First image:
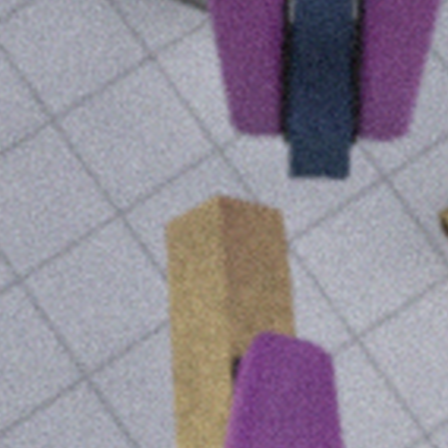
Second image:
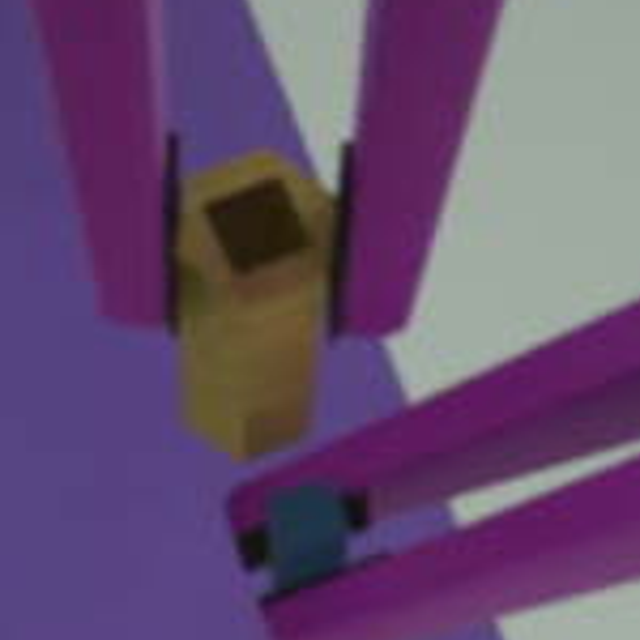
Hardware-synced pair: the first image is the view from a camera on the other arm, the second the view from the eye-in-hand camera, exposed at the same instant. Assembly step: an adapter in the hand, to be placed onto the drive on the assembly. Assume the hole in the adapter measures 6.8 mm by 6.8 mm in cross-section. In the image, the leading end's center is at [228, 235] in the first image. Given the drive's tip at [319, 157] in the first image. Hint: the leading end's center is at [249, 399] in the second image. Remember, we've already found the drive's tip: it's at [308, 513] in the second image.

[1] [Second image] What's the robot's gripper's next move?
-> Tilt the adapter's rear end 2° to the left and 6° further from the camera, pivoting on its leading end. Roll it 5° clockwise, as seen from its rear end. Shift the adapter 6 mm to the right and 8 mm nearer to the camera. Then guide it straight on.
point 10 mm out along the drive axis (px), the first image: [317, 239]
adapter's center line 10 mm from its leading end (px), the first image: [234, 319]
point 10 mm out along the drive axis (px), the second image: [310, 458]
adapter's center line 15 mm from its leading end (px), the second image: [253, 314]
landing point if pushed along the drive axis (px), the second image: [251, 444]
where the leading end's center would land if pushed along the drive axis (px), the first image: [231, 173]
